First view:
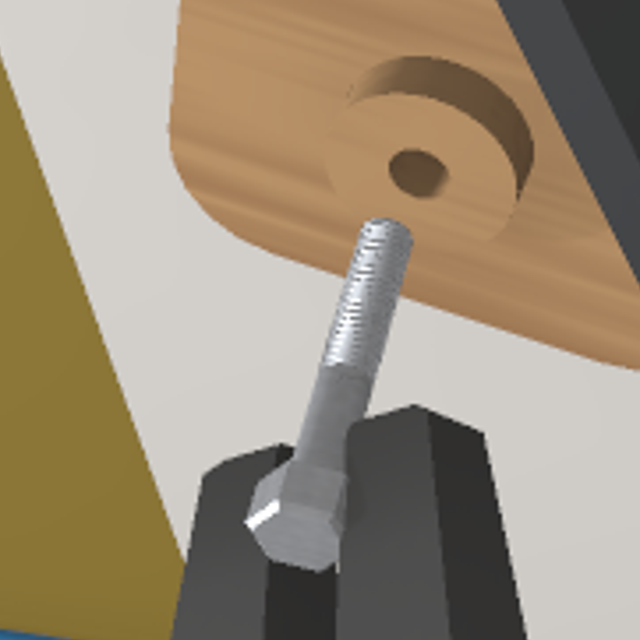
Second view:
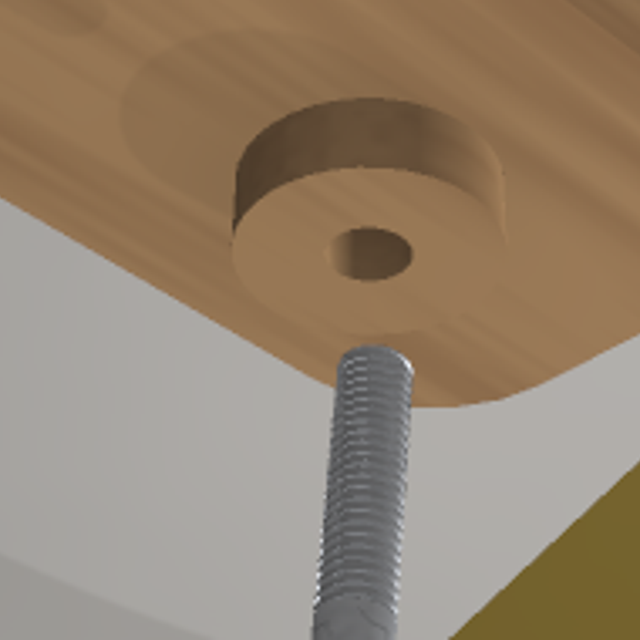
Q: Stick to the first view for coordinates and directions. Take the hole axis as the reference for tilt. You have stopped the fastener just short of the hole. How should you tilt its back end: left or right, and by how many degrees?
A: Left, 7°
